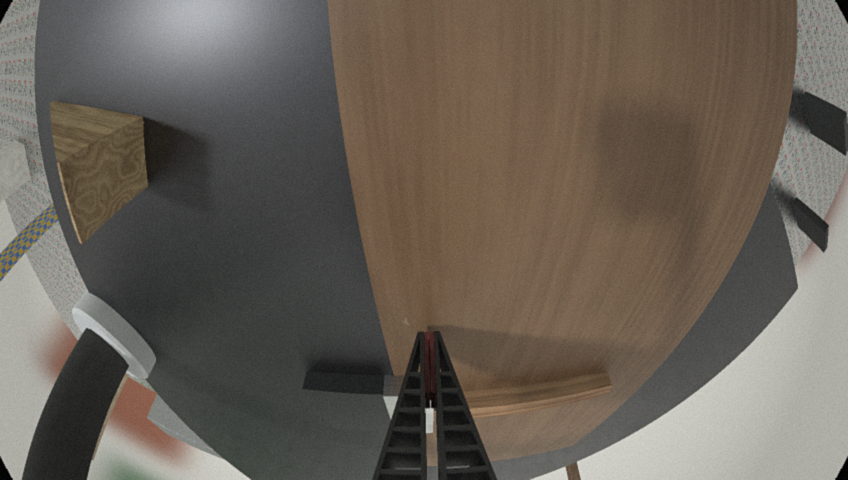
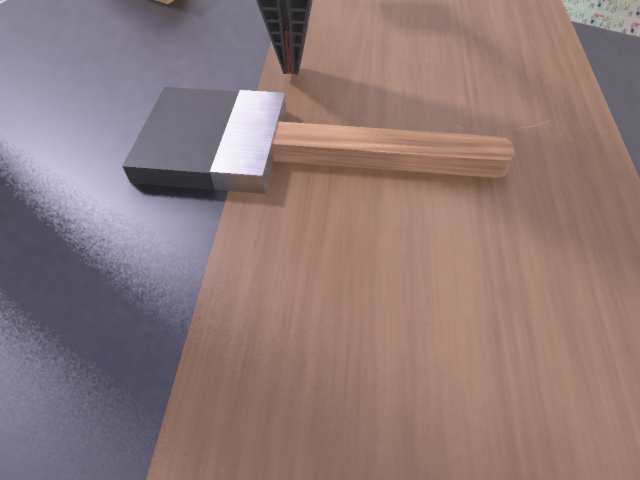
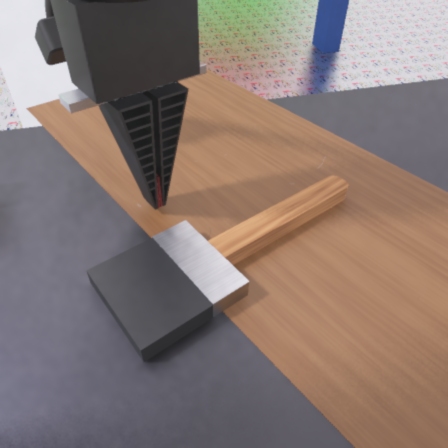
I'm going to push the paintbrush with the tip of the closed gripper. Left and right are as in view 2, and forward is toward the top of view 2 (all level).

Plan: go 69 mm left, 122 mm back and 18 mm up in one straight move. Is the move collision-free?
No.
